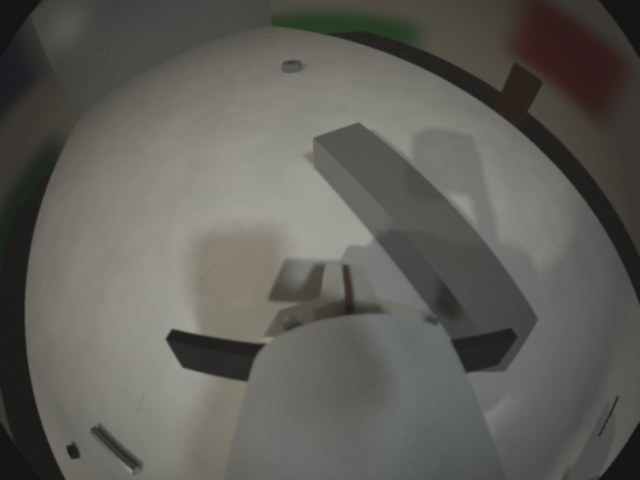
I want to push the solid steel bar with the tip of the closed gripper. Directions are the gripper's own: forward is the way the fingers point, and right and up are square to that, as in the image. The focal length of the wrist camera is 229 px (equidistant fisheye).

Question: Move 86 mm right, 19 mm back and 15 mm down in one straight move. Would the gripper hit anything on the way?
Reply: Yes.
